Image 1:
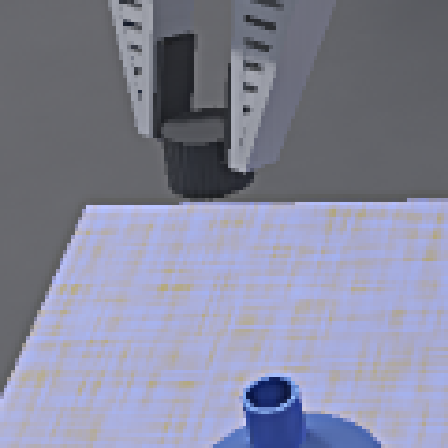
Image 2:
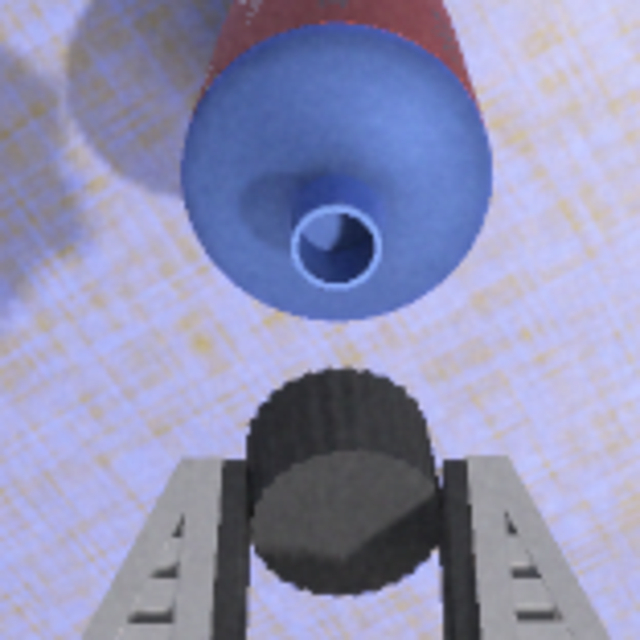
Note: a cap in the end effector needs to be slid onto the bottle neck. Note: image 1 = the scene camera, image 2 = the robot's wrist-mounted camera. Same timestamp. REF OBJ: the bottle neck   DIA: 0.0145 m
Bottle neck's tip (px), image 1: (270, 393)
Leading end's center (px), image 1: (211, 180)
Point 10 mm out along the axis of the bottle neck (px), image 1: (264, 361)
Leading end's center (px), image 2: (337, 442)
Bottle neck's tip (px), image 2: (336, 248)
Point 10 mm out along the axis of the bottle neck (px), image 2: (336, 274)
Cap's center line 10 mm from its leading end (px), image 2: (344, 501)
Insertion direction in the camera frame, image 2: [0.01, -0.49, 0.87]
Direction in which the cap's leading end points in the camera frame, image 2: [-0.07, -0.61, 0.79]
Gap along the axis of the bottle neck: 67.7 mm
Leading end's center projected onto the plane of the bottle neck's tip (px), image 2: (338, 219)
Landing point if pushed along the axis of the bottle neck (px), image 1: (256, 403)
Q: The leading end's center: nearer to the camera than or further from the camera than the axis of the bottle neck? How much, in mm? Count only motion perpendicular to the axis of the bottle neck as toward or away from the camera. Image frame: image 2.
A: 4.7 mm nearer
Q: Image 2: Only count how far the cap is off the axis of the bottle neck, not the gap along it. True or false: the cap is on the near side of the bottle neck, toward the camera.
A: True
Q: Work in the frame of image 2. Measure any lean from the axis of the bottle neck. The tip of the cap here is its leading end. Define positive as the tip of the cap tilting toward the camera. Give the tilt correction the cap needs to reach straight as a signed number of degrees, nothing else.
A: -8.4
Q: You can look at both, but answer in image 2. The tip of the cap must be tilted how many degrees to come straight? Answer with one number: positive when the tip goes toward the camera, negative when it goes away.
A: -8.4°
